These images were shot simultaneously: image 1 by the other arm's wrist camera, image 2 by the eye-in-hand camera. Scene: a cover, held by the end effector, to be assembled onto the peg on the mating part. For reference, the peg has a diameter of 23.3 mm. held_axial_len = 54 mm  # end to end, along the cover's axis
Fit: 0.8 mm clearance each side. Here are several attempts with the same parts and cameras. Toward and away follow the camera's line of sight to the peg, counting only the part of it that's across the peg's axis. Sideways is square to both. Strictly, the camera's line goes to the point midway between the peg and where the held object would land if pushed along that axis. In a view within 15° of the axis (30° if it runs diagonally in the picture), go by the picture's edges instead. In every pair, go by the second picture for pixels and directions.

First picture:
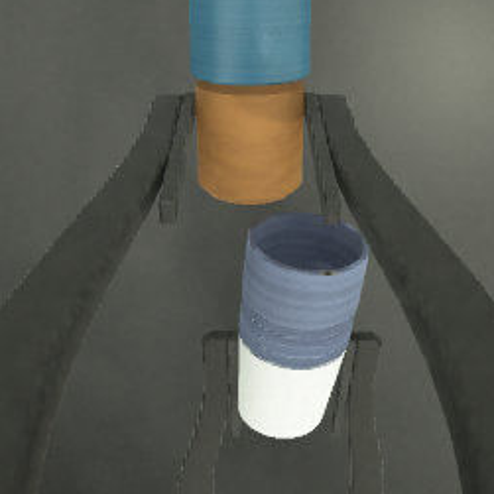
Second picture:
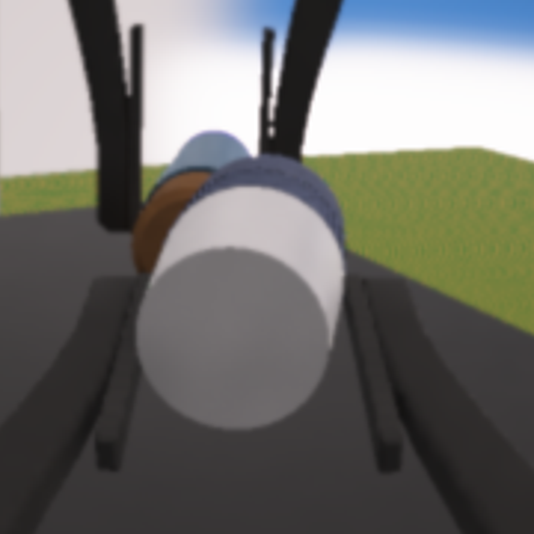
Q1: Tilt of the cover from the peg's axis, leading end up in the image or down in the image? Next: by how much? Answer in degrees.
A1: Up, 2.7°
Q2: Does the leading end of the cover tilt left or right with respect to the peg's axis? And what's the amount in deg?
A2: Right, 5.4°
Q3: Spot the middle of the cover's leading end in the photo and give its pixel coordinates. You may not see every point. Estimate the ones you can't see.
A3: (265, 233)

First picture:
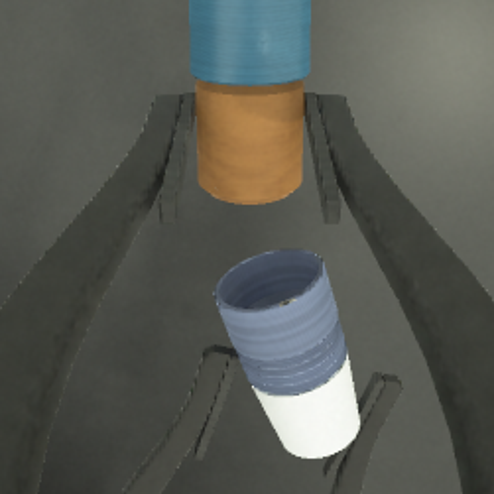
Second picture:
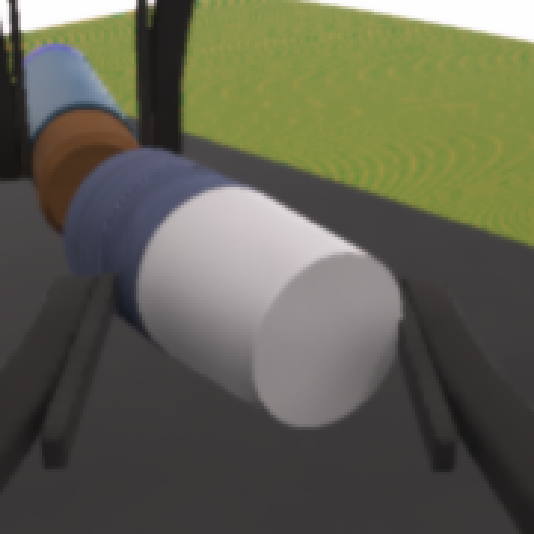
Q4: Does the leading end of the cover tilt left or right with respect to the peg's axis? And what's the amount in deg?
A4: Left, 16.1°
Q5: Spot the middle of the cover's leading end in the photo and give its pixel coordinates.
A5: (139, 228)
